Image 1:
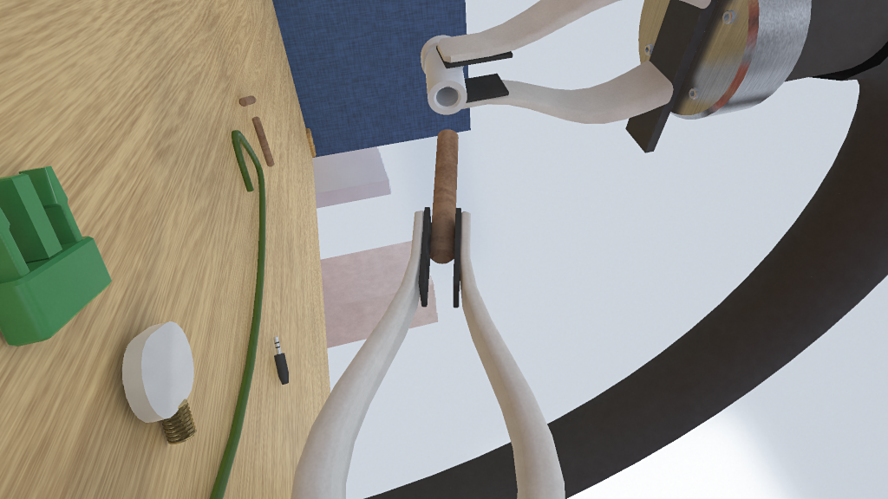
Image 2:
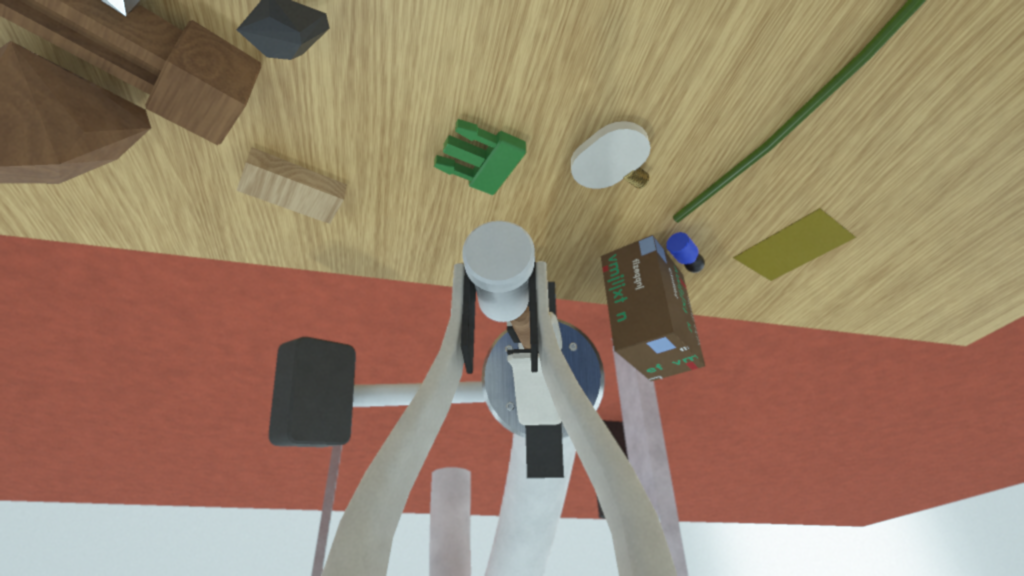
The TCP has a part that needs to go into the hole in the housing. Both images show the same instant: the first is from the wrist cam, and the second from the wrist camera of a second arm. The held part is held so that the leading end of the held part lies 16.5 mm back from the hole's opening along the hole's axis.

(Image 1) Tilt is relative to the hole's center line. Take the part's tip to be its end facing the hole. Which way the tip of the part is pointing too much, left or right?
It points too much to the right.
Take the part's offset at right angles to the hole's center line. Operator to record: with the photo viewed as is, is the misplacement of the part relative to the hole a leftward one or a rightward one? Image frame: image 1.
Leftward
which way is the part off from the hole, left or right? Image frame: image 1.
left
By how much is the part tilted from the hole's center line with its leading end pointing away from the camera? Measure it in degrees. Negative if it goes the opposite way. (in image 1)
-5
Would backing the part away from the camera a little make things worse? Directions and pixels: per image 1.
Yes
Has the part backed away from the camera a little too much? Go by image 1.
Yes
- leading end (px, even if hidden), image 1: [448, 135]
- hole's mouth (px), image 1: [447, 98]
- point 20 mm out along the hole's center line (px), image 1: [451, 130]
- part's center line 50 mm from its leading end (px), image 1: [442, 246]
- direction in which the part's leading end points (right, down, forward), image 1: [0.04, -0.84, 0.54]
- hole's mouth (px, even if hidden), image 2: [503, 298]
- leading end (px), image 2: [519, 313]
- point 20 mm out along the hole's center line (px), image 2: [505, 320]
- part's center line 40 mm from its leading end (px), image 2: [529, 338]
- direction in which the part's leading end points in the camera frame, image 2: [-0.11, -0.29, -0.95]
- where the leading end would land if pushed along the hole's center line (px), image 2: [518, 294]
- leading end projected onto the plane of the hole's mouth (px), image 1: [444, 108]
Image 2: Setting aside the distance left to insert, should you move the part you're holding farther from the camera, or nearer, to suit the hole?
Nearer
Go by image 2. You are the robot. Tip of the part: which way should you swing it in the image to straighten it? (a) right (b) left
a
